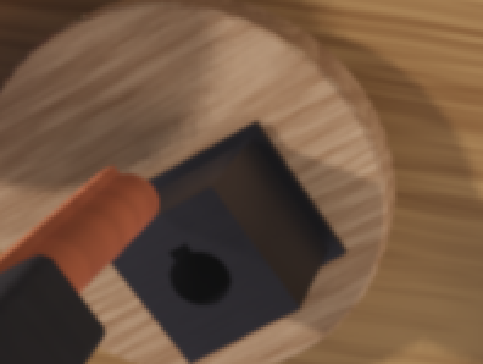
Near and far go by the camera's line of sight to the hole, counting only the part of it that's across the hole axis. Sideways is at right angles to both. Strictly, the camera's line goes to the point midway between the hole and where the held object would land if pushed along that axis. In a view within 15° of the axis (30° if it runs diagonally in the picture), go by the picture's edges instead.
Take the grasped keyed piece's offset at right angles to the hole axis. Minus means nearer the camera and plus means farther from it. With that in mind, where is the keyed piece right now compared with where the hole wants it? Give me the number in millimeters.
-6.3 mm
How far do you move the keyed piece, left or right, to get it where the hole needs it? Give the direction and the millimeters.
14.3 mm right
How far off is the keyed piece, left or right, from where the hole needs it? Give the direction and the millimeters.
14.3 mm left
